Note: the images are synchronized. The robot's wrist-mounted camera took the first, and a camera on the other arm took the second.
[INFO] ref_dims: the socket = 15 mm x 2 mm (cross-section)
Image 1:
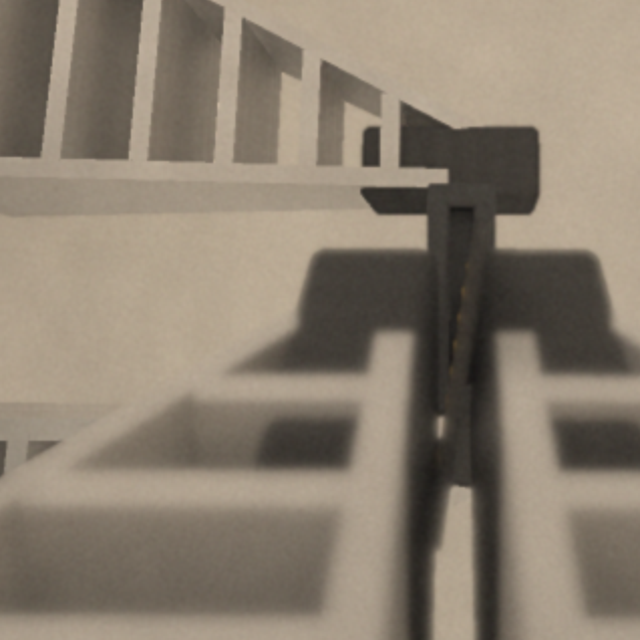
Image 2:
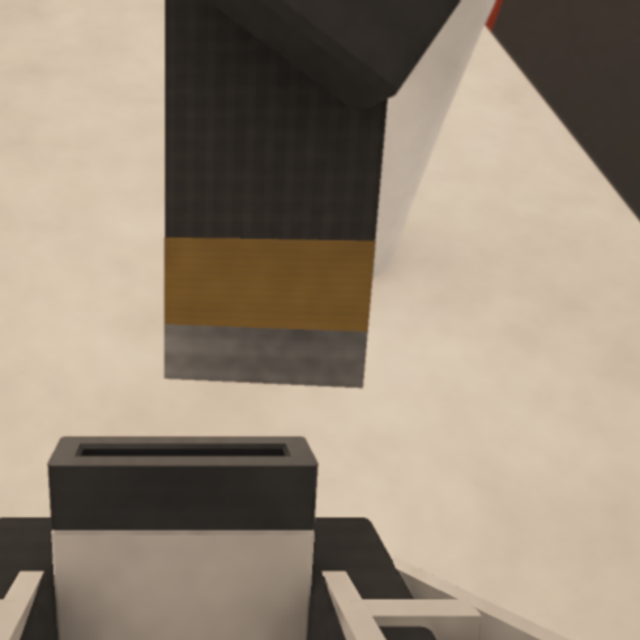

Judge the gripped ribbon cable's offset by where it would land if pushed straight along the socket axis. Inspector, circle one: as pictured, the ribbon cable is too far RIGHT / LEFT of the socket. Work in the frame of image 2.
Right
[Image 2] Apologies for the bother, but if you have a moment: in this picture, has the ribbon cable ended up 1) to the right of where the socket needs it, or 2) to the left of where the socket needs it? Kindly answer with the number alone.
1
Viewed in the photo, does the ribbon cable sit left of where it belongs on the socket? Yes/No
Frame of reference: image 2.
No
